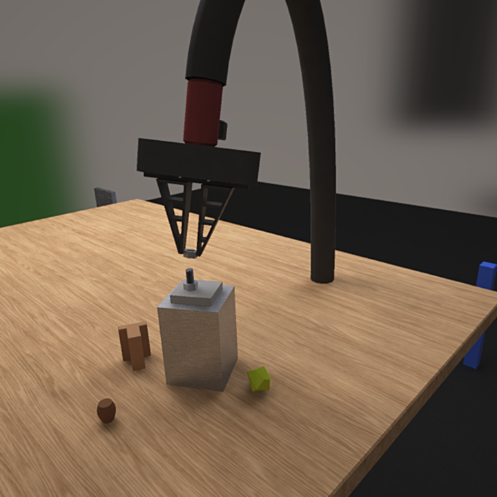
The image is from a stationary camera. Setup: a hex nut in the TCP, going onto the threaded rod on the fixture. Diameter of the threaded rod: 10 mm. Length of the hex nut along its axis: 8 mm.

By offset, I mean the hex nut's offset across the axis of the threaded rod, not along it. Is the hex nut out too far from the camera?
Yes
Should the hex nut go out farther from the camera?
No
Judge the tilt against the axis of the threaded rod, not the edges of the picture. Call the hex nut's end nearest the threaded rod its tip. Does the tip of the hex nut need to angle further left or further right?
Further right
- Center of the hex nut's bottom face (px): [190, 257]
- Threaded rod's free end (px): [189, 269]
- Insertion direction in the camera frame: [0.03, 0.94, 0.34]
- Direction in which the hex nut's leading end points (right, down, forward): [-0.12, 0.97, 0.22]
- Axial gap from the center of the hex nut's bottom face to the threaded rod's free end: 12.1 mm
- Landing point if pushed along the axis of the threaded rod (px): [191, 265]
